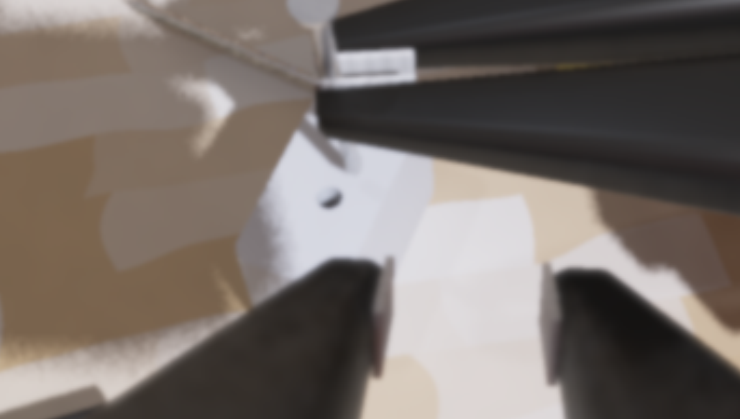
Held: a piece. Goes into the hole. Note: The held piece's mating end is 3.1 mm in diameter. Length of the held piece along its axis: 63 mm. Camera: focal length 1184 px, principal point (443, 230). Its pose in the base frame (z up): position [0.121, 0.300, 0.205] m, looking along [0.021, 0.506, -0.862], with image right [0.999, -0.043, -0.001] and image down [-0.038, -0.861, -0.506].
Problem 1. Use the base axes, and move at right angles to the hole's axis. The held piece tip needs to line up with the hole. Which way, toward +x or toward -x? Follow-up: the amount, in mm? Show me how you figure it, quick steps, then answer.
Move to the right ≈ -5.3 mm, along [0.99, 0.11, 0.00]
Move further from the camera ≈ -2.4 mm, along [-0.11, 0.99, 0.00]
x: -5.3 × 0.99 + -2.4 × -0.11 = -5.0 mm
Answer: -x, 5.0 mm
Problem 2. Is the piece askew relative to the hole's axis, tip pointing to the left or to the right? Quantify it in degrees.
Right, 3°
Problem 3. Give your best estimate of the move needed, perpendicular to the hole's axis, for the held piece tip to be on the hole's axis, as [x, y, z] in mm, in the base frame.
[-5.0, -3.0, 0.0]
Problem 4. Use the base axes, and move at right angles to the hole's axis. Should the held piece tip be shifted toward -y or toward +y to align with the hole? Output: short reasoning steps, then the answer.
Move to the right ≈ -5.3 mm, along [0.99, 0.11, 0.00]
Move further from the camera ≈ -2.4 mm, along [-0.11, 0.99, 0.00]
y: -5.3 × 0.11 + -2.4 × 0.99 = -3.0 mm
Answer: -y
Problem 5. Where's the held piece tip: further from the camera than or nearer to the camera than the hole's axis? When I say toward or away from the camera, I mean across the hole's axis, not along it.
Further
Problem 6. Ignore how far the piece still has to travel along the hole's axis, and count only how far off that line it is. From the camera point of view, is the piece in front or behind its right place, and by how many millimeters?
Behind, 2.4 mm
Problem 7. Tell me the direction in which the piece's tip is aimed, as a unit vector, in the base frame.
[0.03, 0.21, -0.98]
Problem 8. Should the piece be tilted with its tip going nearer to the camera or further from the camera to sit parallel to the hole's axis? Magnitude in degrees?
Nearer, 12°
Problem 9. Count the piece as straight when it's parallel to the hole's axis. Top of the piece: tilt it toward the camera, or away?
Away
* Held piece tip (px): (356, 175)
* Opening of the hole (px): (329, 197)
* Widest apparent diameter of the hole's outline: 26 px
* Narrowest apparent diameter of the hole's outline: 22 px
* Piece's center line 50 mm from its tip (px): (324, 46)
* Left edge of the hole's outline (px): (316, 199)
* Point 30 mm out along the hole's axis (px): (313, 96)
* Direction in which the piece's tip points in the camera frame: [0.02, 0.31, 0.95]
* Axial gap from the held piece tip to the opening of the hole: 2.3 mm
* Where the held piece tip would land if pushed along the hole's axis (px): (357, 182)
